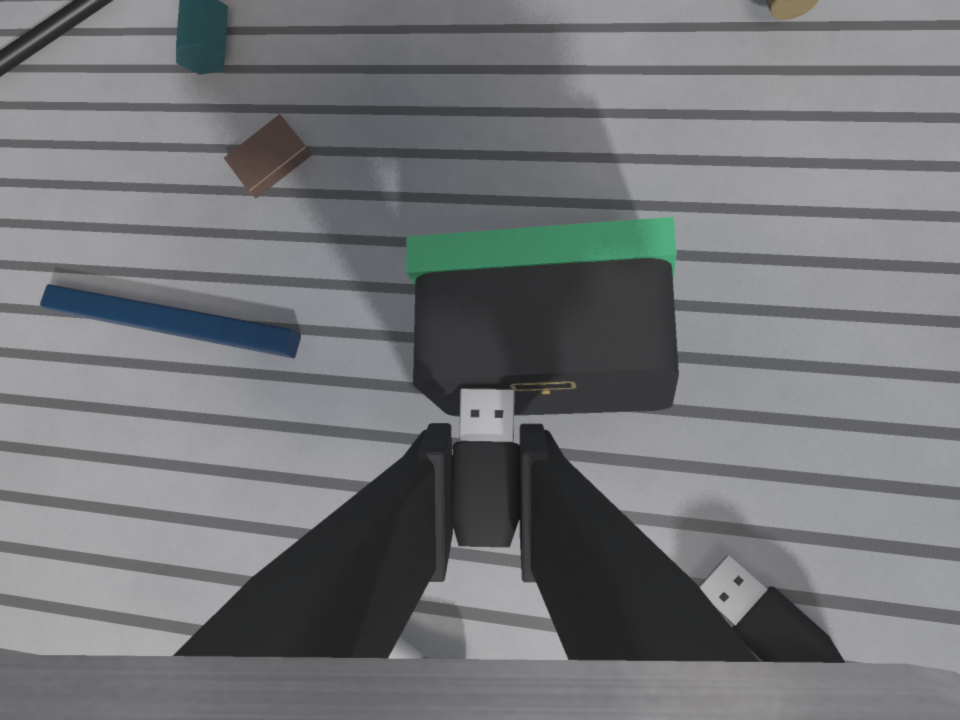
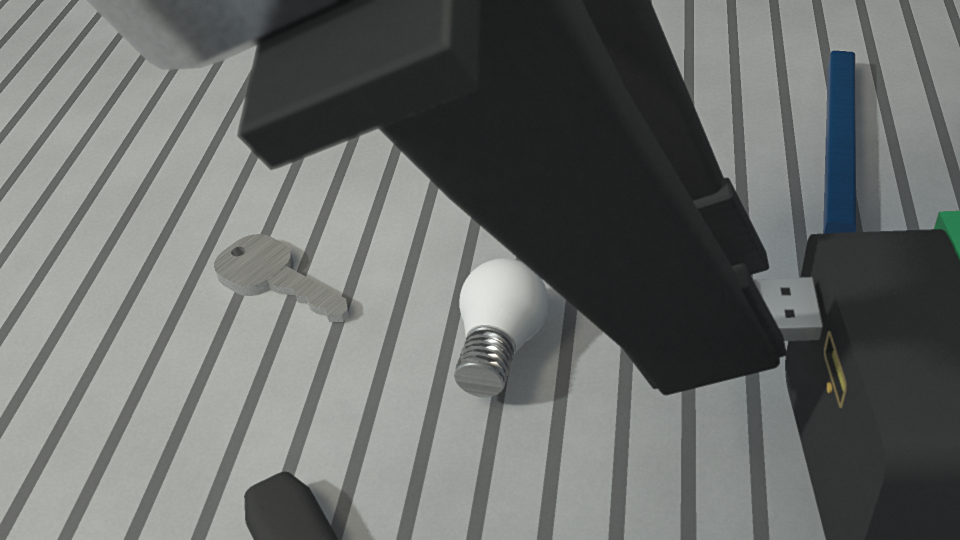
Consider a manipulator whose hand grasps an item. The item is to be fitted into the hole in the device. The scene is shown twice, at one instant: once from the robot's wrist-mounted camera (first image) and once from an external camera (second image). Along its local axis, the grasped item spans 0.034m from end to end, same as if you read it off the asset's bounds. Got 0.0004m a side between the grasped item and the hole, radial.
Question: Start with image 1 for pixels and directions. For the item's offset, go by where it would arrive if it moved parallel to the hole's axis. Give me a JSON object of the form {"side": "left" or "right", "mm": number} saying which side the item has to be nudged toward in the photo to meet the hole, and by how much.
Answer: {"side": "right", "mm": 12.6}
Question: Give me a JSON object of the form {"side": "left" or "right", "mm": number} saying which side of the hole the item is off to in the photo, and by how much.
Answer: {"side": "left", "mm": 12.6}
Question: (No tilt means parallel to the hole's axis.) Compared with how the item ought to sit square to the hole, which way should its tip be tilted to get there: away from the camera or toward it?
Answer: Away from the camera
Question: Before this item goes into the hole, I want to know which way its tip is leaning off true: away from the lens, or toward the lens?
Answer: Toward the lens
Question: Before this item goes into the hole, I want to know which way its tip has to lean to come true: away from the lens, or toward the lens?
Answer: Away from the lens
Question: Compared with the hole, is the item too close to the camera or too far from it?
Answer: Too close
